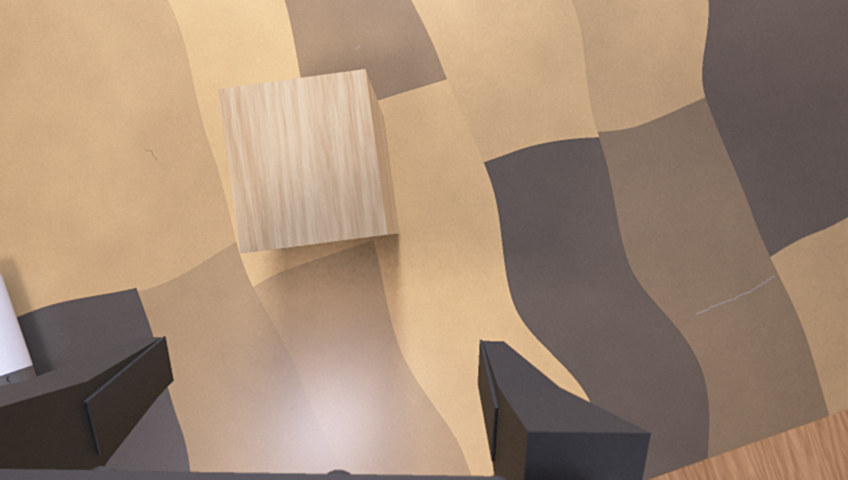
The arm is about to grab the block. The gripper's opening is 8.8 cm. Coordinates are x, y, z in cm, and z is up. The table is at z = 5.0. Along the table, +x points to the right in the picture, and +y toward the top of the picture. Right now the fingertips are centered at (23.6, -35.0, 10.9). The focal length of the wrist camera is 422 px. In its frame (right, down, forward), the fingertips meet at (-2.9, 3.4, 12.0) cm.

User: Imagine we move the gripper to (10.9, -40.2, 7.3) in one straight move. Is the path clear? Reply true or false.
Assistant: true
